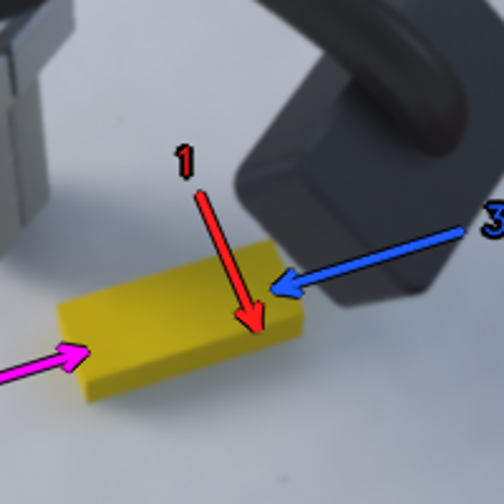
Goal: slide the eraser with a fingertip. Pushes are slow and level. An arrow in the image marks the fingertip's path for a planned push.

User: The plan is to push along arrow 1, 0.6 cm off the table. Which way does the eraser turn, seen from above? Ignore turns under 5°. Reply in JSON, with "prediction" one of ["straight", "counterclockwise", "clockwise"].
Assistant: {"prediction": "clockwise"}
